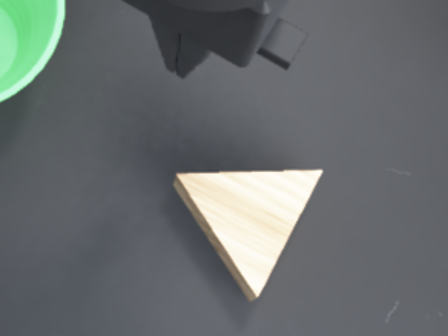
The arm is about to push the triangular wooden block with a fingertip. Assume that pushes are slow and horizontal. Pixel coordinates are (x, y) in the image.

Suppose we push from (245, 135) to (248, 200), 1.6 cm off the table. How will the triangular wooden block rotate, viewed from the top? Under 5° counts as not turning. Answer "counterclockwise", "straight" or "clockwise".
straight
